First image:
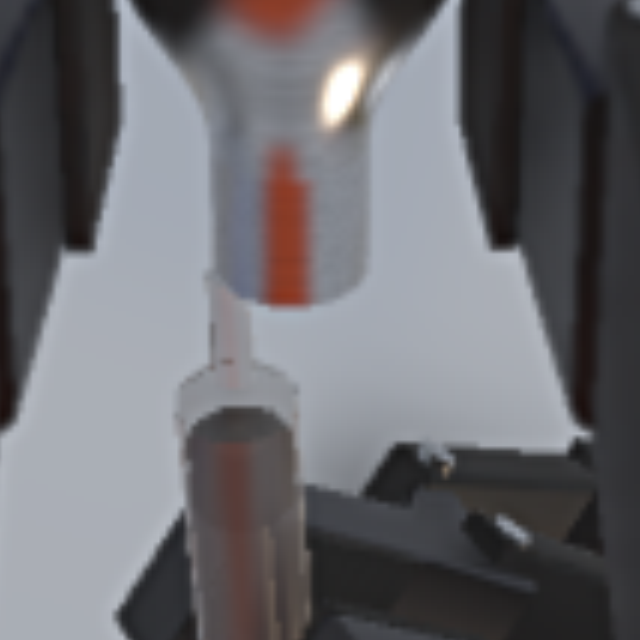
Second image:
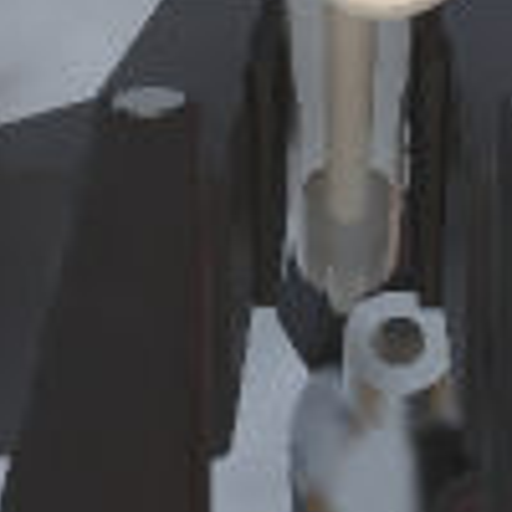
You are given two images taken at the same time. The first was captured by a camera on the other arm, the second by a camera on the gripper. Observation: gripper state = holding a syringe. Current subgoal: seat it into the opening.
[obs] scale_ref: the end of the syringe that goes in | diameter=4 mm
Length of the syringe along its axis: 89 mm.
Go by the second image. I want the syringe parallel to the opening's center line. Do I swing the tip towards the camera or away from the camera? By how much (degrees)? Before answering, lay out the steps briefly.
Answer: If it were straight, the syringe would be seen about 26° from end-on
It's seen about 23° from end-on
Its rear end leans 26 - 23 = 3° towards the camera, so its tip points away from the camera
So: towards, 3°
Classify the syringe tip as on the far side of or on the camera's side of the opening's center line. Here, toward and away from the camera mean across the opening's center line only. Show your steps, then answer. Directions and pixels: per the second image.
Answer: The second image: tip at (345, 302), opening at (398, 341)
The first image: tip at (226, 274), opening at (290, 260)
Let g be the gap along the axis, d the offset away from the second image's camera, and s the offset to the right in the second image
s ≈ -6.3 mm
In the second image it looks 3.8 mm out along the axis: 0.42 g + 0.91 d + 0.04 s = 3.8
In the first image it looks 1.1 mm out along the axis: 0.81 g + 0.31 d + 0.5 s = 1.1
Solving: g = 4.3 mm, d = 2.5 mm
So: far side
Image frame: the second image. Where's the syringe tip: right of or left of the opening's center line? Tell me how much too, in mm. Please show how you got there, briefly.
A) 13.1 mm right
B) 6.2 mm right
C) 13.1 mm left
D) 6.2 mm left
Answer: Tip at (345, 302), opening at (398, 341)
Gap along the axis ≈ 4.3 mm
Pushed straight in, it lands at (345, 318)
Its miss has a component of 54.5 px left
Scale that way ≈ 8.72 px/mm
Offset = 54.5 / 8.72 = 6.2 mm
So: D
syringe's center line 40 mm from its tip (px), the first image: (253, 613)
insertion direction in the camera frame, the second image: [0.02, 0.55, 0.84]
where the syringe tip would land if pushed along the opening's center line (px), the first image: (224, 232)
